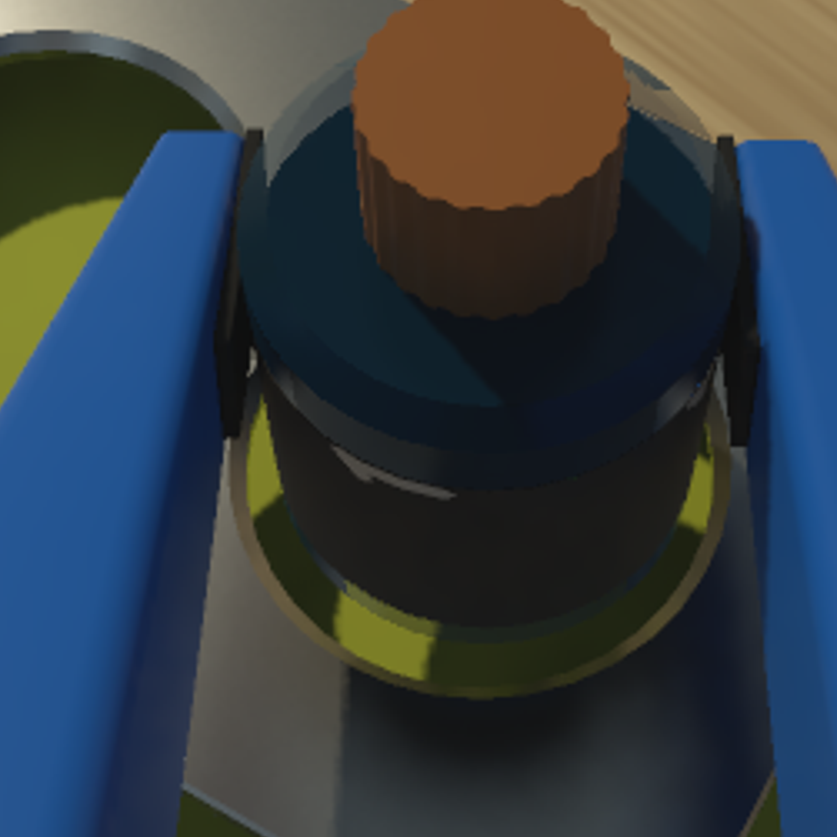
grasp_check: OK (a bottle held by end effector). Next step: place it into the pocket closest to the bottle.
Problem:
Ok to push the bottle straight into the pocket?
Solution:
Yes. It's lined up and straight, so push it straight in.

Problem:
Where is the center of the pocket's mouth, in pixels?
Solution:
[480, 455]

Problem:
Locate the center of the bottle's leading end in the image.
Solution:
[485, 457]

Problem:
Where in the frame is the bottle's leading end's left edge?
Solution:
[307, 455]

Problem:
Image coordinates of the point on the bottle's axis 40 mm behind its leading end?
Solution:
[489, 166]

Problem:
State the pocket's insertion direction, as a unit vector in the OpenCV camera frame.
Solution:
[-0.01, 0.49, 0.87]

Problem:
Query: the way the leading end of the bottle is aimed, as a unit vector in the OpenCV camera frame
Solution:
[-0.01, 0.49, 0.87]

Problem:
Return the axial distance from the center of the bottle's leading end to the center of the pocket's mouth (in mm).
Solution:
3.0 mm

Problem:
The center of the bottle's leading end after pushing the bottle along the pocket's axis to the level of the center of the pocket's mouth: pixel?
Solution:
[484, 474]
